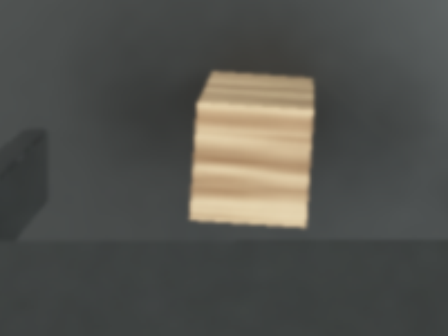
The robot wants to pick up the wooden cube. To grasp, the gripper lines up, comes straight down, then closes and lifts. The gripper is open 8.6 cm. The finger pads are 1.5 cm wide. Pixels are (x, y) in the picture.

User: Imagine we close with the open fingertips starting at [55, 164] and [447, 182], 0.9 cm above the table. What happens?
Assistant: It's held firmly, and lifts cleanly.
